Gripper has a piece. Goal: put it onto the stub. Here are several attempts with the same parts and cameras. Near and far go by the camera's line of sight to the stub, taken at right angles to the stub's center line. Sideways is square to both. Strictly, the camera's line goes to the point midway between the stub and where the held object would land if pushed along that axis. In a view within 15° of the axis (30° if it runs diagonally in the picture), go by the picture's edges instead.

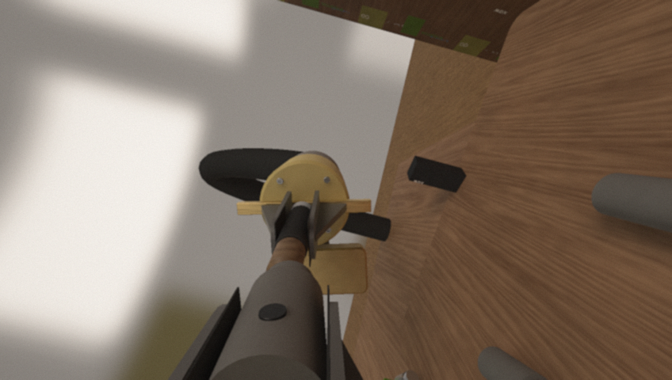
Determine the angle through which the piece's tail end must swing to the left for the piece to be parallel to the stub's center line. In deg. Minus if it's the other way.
2
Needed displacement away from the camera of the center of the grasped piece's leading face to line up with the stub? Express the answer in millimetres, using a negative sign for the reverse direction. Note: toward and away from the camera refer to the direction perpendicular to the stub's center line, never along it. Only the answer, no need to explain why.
1
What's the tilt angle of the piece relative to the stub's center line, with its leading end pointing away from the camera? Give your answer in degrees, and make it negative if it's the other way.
5
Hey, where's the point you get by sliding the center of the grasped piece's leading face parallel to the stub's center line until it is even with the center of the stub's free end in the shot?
(291, 275)

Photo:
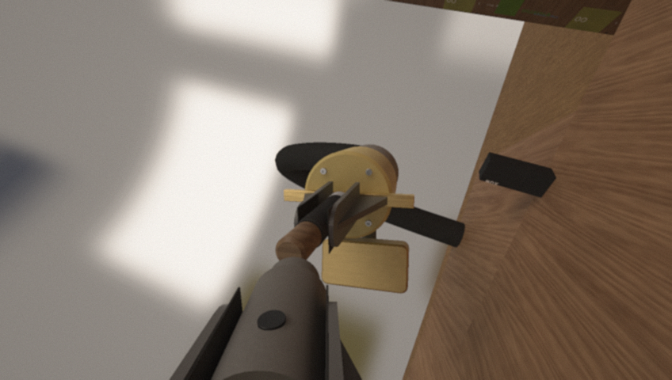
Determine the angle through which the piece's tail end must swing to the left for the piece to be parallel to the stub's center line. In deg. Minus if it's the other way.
13
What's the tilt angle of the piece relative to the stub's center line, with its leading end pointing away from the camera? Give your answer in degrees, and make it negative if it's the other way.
11
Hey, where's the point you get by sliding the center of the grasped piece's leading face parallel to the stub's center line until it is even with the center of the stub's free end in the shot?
(306, 264)

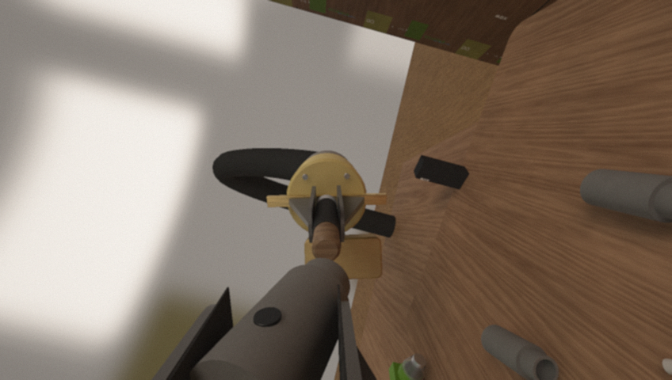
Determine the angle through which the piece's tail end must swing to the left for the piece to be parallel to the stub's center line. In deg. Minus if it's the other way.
-20
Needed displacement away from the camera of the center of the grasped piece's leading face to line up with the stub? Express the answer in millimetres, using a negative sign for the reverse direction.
3
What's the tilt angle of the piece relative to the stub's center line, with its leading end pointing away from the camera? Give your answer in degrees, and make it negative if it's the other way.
0
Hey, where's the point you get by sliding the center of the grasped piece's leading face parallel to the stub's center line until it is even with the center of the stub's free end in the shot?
(325, 244)

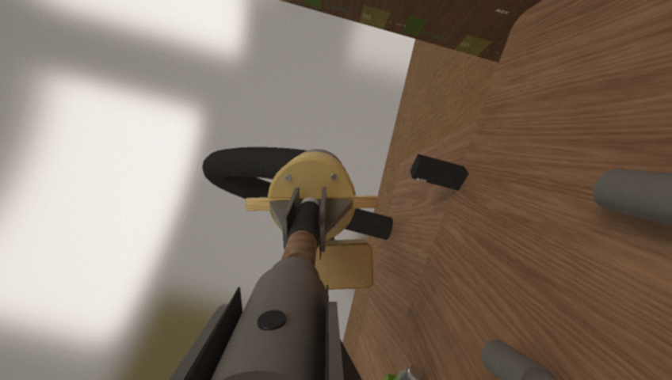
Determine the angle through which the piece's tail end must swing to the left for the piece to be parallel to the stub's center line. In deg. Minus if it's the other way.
0
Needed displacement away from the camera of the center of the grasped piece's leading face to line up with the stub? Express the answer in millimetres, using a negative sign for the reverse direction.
0
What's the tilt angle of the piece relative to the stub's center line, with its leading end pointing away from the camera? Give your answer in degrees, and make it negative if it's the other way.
0
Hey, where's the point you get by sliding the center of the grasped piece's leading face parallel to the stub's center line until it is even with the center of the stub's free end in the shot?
(297, 265)

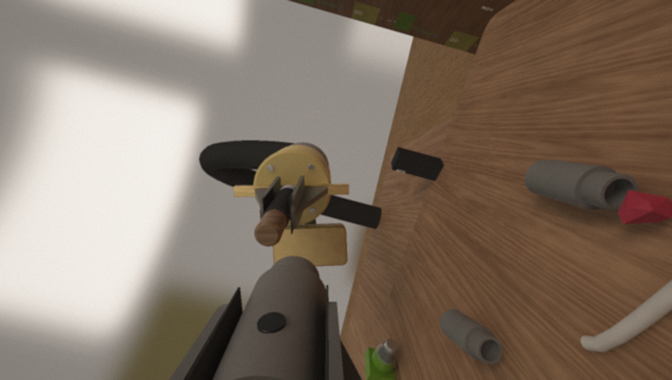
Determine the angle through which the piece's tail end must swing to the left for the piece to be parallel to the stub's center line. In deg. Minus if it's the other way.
0
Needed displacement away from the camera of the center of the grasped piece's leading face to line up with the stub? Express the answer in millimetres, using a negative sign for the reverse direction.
7
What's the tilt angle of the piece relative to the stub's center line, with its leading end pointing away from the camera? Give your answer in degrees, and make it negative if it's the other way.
0
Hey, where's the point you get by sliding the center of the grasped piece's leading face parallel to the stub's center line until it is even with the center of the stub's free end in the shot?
(303, 234)

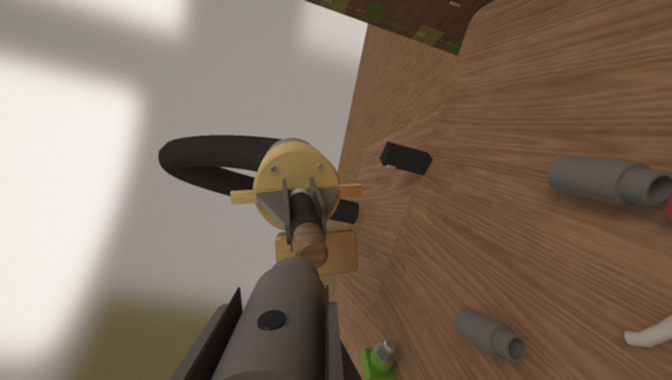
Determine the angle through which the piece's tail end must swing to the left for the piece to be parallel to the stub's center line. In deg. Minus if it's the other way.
-9
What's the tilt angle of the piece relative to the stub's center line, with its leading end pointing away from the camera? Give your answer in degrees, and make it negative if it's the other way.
4
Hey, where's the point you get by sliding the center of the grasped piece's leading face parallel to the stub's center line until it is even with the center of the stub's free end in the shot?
(292, 259)

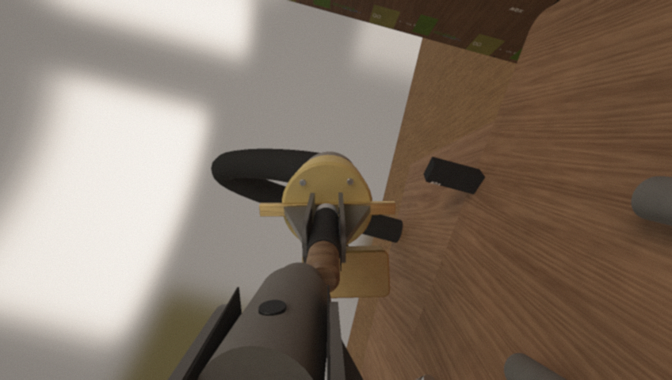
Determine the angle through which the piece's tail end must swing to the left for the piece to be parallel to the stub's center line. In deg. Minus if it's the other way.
-3
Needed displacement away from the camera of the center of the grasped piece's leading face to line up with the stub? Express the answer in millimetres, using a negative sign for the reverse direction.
-1
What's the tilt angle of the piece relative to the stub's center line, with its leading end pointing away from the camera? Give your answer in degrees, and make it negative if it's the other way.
7
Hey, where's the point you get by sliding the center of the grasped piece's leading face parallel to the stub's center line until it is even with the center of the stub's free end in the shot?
(301, 280)

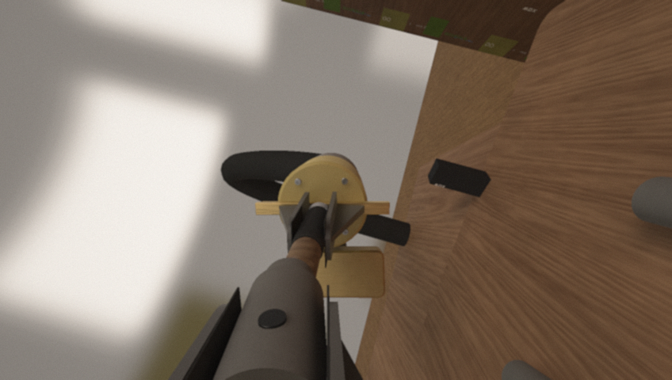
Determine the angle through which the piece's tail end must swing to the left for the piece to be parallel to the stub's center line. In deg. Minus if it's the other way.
6
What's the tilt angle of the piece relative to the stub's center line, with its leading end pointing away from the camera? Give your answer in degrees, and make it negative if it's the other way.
2
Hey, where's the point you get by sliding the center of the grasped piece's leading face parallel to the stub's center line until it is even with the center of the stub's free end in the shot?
(292, 272)
